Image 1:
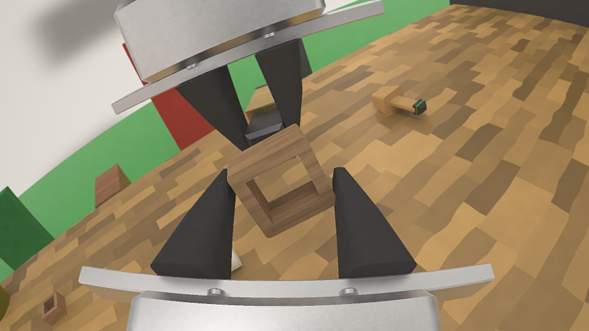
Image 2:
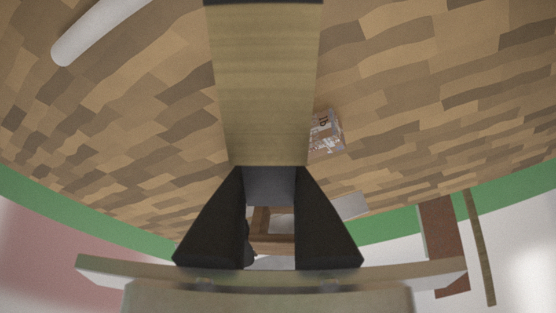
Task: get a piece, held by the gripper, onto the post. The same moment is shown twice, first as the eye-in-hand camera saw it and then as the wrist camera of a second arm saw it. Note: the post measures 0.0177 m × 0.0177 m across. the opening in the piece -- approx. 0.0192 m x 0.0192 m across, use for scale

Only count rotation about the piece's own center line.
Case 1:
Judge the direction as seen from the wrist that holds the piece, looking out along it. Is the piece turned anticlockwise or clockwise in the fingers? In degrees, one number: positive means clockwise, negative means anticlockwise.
-26
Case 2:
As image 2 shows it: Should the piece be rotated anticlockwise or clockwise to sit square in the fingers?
anticlockwise
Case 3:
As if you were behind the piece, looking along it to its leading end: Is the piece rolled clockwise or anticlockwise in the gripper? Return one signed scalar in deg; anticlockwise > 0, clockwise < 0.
26
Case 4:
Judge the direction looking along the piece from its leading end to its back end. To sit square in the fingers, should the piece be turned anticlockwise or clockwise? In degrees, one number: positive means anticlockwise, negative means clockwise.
26
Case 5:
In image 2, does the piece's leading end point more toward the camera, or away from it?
toward
